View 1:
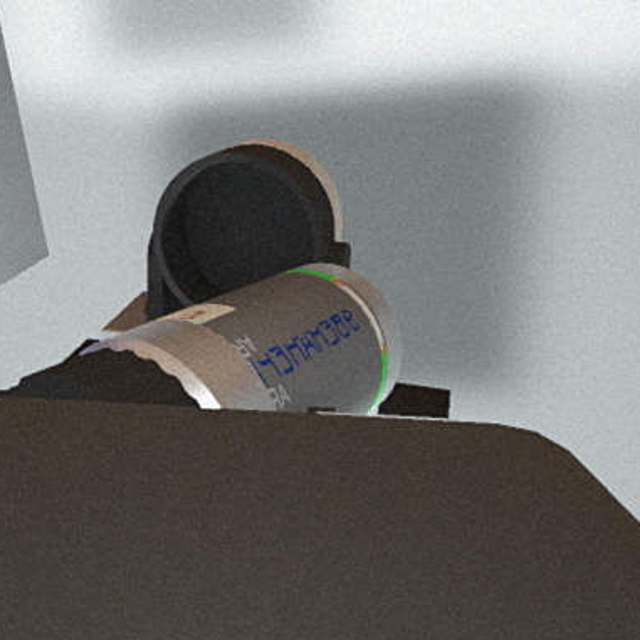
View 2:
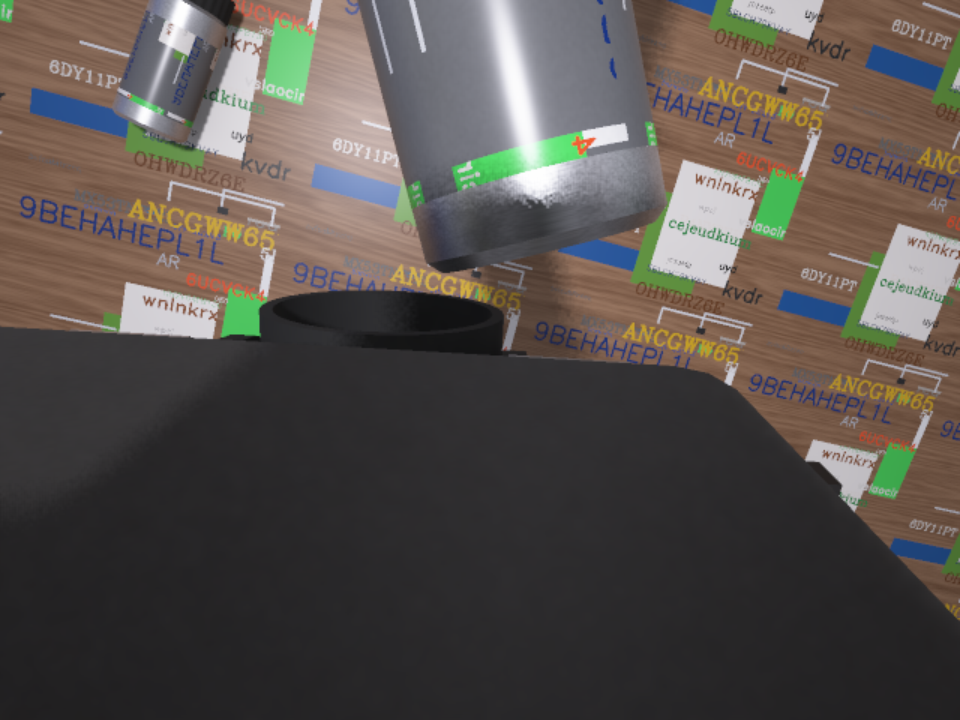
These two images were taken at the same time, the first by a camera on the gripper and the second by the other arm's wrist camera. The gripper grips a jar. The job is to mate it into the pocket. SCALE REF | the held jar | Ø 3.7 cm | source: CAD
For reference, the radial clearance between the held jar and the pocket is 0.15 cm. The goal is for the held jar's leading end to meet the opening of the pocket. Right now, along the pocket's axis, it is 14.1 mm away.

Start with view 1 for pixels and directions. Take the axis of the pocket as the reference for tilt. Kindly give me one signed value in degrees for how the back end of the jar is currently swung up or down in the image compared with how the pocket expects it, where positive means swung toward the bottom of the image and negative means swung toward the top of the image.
-3.3°

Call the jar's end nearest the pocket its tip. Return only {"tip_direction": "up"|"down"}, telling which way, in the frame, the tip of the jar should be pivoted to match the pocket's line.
{"tip_direction": "up"}

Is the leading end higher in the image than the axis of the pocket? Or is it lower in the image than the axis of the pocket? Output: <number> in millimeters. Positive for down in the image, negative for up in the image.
17.0

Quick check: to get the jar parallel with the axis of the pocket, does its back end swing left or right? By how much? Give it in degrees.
Right, 16.7°

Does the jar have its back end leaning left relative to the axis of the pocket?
Yes

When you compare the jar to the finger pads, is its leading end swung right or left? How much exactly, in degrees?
Right, 28.5°
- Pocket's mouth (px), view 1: (235,246)
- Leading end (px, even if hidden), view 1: (329,341)
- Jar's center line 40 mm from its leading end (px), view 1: (232,399)
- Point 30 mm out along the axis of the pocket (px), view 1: (192,281)
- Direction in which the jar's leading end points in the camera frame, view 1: [0.53, -0.33, 0.78]
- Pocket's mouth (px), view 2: (385,308)
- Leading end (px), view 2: (546,246)
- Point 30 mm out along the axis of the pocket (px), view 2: (387,138)
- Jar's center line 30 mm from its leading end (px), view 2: (500,41)
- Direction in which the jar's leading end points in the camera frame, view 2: [0.24, 0.95, 0.19]
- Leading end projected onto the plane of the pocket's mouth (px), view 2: (539,336)
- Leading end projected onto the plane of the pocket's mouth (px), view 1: (339,320)
